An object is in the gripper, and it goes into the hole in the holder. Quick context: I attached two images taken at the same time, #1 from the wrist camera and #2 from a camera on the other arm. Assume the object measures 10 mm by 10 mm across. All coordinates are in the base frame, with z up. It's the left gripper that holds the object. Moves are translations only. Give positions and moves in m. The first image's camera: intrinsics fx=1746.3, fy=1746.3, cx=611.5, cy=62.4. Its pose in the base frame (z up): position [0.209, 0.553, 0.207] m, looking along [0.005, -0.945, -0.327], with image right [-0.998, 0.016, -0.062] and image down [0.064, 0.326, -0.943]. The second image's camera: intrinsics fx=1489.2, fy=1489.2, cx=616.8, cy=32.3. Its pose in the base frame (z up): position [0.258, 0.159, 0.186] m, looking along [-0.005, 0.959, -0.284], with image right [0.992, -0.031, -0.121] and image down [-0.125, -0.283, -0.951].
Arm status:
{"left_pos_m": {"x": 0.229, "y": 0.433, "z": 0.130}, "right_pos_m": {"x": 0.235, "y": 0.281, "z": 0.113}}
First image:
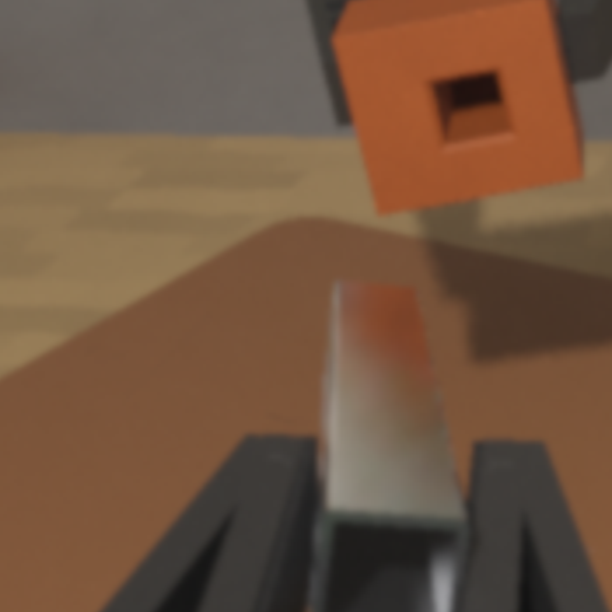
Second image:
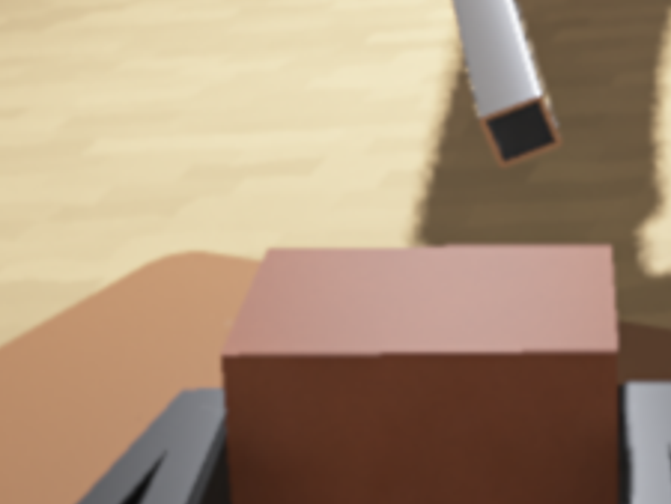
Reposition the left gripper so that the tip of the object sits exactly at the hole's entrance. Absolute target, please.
{"x": 0.222, "y": 0.361, "z": 0.130}
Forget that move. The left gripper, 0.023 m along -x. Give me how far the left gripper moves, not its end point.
{"x": -0.023, "y": 0.000, "z": 0.000}
